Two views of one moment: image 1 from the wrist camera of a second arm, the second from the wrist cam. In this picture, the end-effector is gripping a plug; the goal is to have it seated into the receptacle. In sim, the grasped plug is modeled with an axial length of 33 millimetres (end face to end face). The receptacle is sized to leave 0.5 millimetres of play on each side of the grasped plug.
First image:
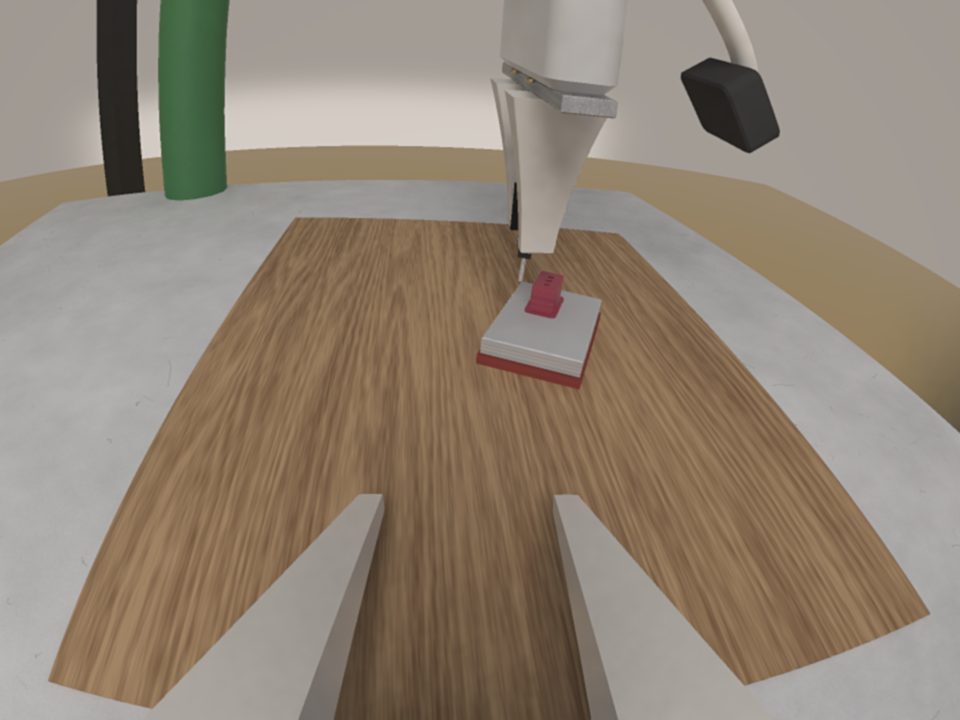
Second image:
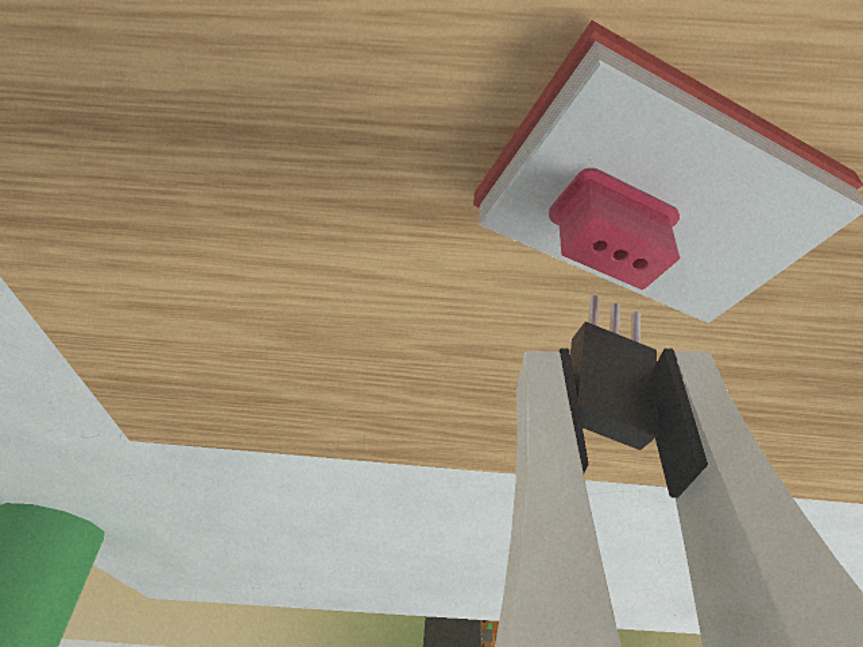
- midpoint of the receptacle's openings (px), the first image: (548, 280)
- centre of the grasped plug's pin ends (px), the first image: (520, 278)
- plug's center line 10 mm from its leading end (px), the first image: (524, 258)
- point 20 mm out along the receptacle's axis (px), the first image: (554, 241)
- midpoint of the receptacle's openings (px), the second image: (620, 255)
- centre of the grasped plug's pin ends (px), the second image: (615, 306)
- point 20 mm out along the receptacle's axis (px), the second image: (633, 331)
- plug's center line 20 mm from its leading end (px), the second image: (612, 374)
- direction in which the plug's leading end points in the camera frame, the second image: [0.24, -0.70, 0.67]
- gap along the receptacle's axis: 1.2 mm
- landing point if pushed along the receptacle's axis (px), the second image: (614, 302)
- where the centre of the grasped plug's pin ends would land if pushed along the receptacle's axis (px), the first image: (520, 281)

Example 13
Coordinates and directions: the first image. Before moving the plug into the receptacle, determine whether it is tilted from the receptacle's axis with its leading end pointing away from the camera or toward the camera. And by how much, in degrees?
toward, 10°

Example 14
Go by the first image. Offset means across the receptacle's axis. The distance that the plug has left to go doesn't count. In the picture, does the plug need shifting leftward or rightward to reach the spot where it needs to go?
It needs shifting rightward.

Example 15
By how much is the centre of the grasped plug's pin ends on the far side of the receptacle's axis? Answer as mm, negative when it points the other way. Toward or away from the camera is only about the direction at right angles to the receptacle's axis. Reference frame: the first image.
-6.1

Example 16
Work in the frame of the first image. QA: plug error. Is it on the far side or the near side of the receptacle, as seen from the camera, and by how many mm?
Near side, 6.1 mm

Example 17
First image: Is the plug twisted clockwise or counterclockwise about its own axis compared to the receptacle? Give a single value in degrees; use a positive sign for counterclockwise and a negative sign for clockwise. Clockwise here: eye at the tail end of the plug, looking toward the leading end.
9

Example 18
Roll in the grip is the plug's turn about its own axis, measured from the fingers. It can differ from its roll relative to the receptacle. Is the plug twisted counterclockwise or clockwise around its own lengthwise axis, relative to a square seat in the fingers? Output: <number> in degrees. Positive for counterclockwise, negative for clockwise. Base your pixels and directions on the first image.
-17

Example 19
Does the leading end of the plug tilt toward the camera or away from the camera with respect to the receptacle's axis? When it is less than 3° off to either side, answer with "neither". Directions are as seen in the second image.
away

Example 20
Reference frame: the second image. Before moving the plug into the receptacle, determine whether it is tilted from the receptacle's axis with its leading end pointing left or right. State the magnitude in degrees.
right, 7°

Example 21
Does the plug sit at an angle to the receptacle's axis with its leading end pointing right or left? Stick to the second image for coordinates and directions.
right
